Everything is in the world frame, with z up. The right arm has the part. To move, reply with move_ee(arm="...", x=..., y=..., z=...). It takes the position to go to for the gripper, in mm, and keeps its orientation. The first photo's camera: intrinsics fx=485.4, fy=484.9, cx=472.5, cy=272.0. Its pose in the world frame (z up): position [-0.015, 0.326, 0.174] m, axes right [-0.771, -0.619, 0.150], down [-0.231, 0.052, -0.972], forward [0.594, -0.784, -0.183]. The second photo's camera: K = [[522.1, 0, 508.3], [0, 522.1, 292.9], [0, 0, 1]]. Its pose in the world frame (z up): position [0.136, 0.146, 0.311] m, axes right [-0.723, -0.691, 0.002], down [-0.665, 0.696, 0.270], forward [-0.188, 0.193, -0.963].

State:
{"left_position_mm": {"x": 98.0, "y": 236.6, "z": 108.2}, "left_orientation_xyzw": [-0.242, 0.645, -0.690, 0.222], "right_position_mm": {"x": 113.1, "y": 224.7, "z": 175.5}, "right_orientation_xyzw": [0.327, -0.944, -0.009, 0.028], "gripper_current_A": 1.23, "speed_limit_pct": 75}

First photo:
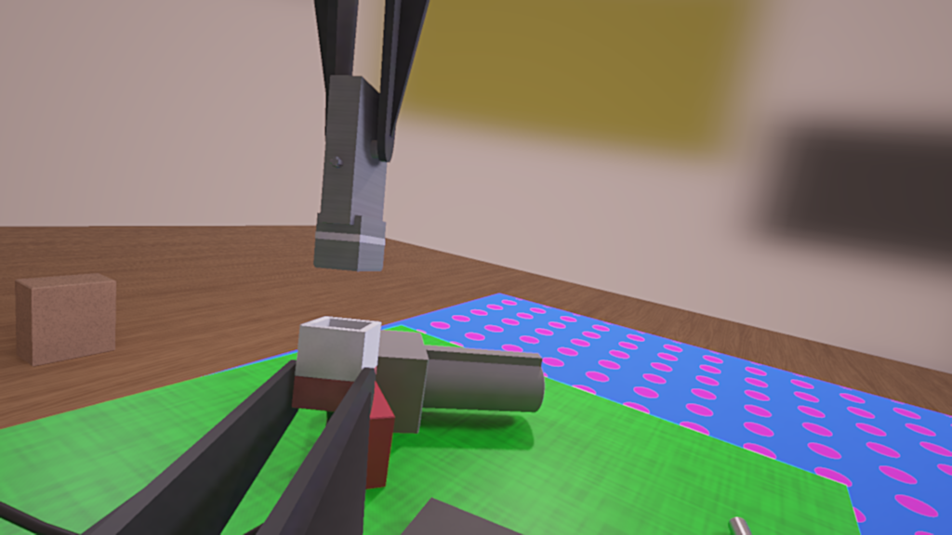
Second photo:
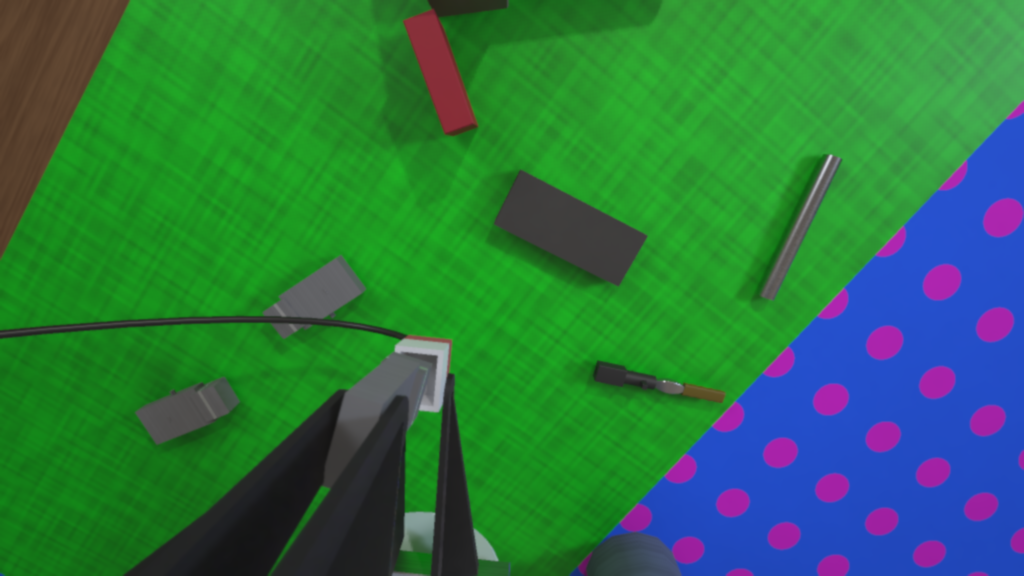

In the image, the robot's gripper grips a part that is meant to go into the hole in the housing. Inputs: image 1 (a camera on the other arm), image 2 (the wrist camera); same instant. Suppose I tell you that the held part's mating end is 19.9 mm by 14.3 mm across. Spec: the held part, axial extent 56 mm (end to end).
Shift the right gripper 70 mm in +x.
move_ee(arm="right", x=183.1, y=224.7, z=175.5)

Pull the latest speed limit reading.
75%
